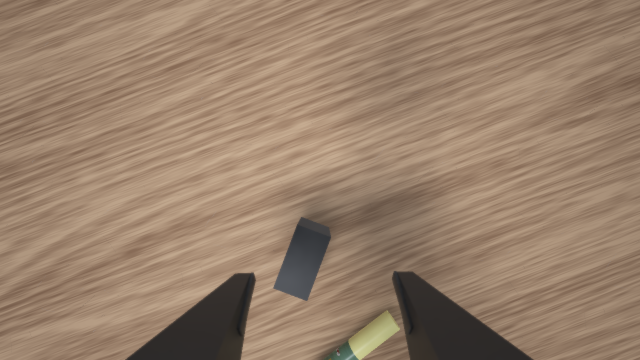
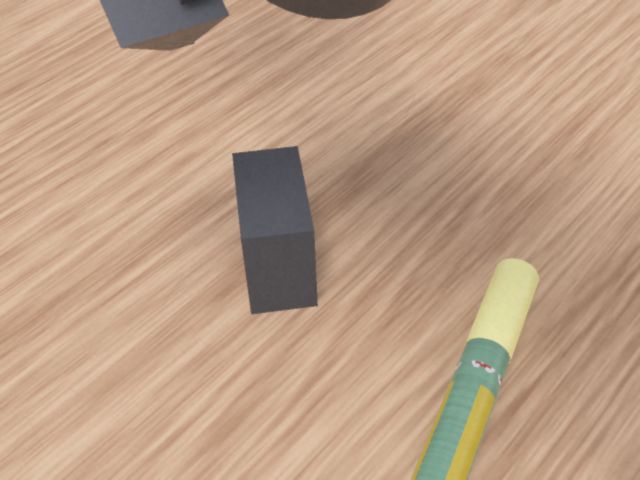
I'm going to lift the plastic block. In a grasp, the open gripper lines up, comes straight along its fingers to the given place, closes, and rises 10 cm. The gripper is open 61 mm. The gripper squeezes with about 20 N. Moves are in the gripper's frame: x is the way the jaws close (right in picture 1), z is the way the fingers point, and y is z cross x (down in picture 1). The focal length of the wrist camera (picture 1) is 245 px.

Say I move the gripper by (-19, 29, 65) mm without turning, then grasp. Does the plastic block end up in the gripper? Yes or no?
Yes

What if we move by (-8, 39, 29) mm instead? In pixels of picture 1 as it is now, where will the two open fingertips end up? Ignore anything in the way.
(262, 272) and (358, 271)
